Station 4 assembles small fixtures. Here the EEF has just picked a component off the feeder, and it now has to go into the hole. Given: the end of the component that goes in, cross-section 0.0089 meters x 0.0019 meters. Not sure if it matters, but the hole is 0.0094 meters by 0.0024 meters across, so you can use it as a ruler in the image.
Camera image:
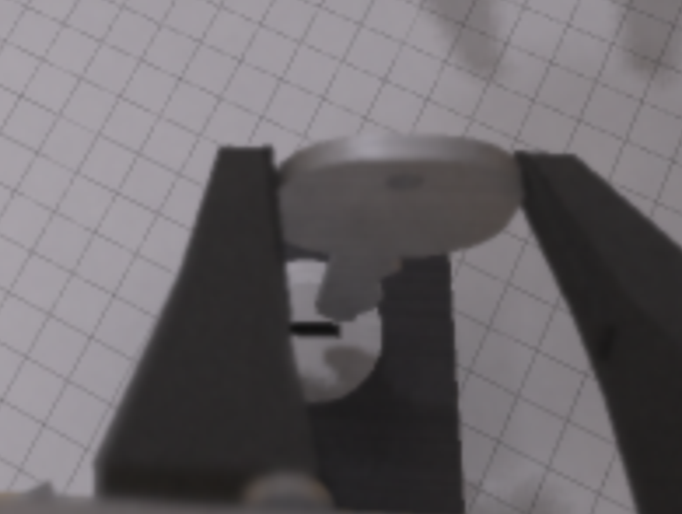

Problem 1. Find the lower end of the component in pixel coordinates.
[344, 315]
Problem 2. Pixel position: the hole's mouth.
[310, 329]
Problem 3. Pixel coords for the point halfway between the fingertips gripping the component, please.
[390, 163]
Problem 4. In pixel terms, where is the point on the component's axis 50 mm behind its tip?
[407, 161]
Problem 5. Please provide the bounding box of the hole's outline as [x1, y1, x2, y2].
[279, 320, 340, 338]
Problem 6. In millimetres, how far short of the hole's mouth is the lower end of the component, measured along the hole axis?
Can't tell exactly when looking along the axis: probably 4 to 22 mm. A side view would settle it.
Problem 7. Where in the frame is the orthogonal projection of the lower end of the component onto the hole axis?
[318, 317]
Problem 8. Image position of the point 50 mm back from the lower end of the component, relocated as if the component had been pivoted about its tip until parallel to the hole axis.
[417, 232]
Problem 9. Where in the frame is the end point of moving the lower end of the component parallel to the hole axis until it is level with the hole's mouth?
[333, 326]
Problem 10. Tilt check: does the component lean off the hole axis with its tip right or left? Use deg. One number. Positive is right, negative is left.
0
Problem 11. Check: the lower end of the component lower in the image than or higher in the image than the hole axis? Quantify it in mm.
Higher, 0.4 mm
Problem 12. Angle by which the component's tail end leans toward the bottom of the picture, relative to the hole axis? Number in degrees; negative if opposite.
-9
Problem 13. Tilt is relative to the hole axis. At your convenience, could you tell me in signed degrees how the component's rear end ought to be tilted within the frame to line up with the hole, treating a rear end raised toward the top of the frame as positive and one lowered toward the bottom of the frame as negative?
-9°
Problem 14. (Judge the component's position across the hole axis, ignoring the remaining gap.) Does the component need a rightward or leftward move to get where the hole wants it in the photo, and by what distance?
Leftward, 3.7 mm
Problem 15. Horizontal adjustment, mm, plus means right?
-3.7 mm
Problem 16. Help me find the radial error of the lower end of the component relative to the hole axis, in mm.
3.7 mm
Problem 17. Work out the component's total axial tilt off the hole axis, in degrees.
9°
